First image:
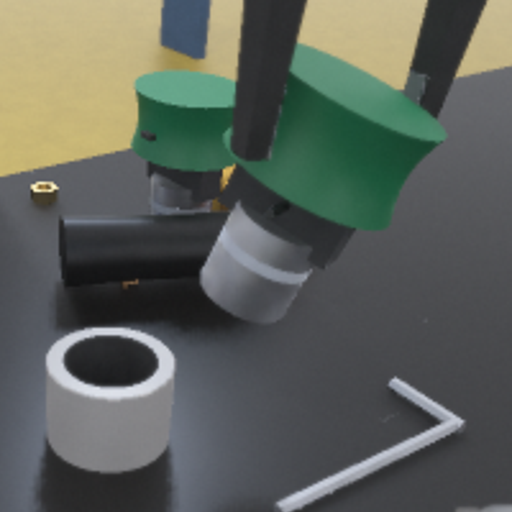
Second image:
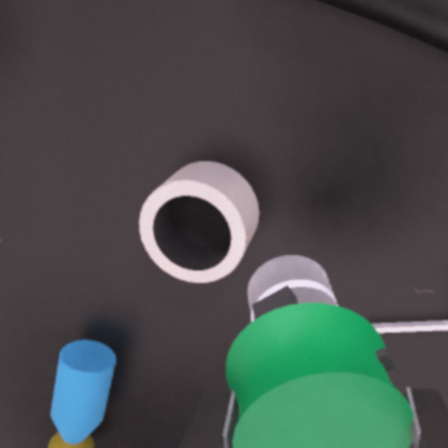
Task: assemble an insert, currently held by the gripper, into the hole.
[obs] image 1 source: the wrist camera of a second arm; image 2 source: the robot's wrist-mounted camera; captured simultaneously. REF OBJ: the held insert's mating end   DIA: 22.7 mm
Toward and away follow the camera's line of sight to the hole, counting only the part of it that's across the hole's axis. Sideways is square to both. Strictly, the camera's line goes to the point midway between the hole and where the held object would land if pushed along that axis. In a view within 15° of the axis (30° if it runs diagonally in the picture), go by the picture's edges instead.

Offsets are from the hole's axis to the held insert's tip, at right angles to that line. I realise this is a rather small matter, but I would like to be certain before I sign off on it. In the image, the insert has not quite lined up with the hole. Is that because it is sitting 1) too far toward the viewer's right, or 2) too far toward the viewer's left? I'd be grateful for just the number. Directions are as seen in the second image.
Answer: 1
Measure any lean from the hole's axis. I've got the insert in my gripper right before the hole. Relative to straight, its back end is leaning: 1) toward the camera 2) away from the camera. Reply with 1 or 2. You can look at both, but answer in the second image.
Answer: 2
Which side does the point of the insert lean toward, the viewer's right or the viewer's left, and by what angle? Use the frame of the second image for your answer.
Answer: The viewer's left, 19.1°
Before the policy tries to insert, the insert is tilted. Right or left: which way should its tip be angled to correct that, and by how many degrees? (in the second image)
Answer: Right, 19.1 degrees
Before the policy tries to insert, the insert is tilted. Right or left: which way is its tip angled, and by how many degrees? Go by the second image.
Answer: Left, 19.1 degrees
